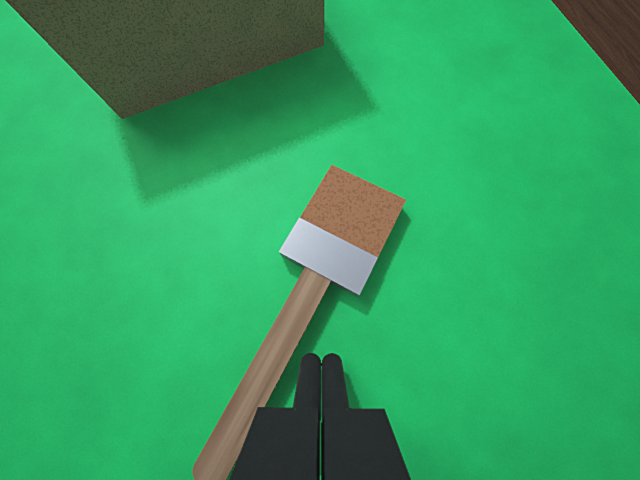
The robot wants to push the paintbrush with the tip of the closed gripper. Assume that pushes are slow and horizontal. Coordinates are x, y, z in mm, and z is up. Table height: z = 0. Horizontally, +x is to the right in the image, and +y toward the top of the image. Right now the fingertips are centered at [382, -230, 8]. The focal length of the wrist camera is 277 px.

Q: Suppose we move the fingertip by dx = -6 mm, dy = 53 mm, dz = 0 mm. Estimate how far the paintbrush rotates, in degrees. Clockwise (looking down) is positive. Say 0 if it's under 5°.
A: 16

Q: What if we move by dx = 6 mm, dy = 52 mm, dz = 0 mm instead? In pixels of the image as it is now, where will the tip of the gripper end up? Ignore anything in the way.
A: [330, 273]

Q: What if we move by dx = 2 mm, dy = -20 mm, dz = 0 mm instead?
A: [325, 403]

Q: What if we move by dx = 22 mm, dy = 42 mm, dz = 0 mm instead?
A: [357, 288]
